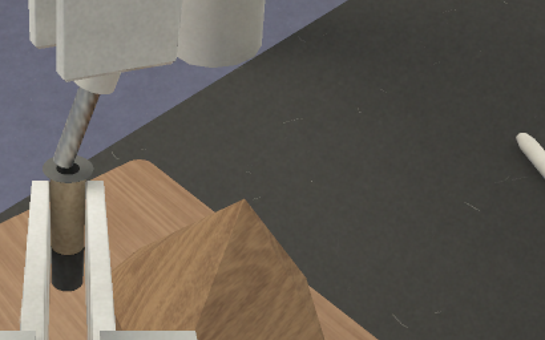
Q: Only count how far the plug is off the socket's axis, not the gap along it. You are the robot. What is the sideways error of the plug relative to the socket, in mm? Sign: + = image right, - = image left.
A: -1.1 mm
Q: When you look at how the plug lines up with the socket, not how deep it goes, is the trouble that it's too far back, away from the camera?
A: No
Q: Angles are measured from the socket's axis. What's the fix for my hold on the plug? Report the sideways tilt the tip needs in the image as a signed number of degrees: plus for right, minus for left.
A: 17°
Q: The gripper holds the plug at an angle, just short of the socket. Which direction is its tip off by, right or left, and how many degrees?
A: Left, 17 degrees
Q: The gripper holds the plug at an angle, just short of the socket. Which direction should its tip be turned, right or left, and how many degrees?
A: Right, 17 degrees
